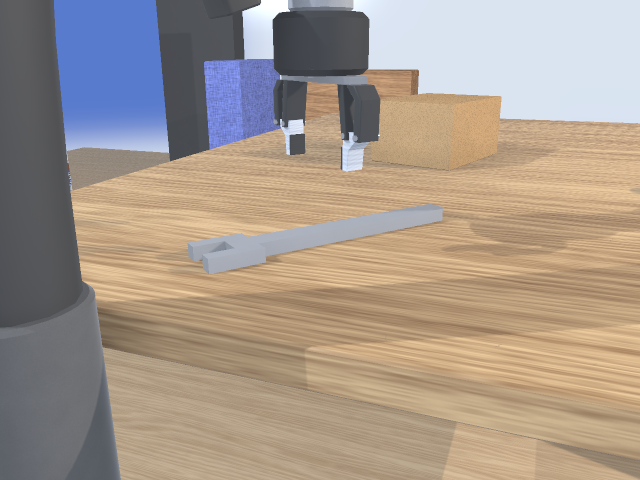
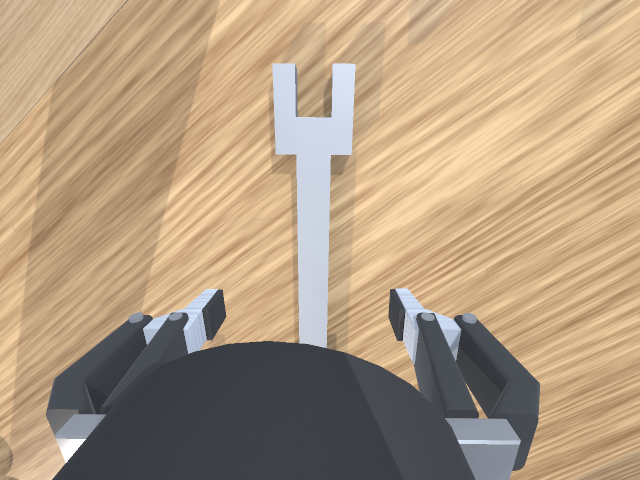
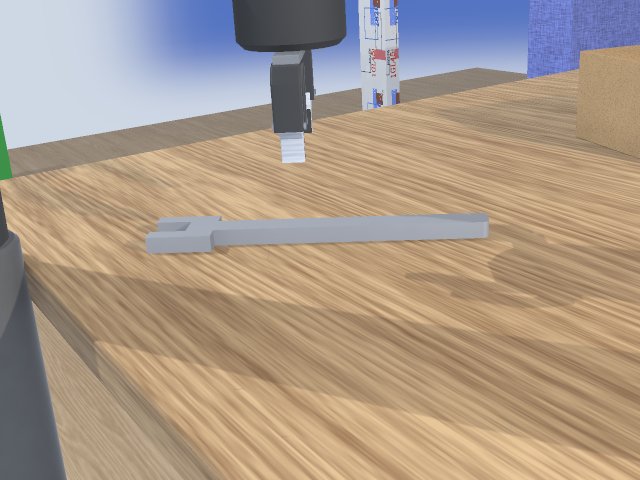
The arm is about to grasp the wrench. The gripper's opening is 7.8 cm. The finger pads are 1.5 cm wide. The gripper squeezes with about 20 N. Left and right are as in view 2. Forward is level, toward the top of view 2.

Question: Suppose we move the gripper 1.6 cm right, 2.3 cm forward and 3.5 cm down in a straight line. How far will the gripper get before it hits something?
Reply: All the way
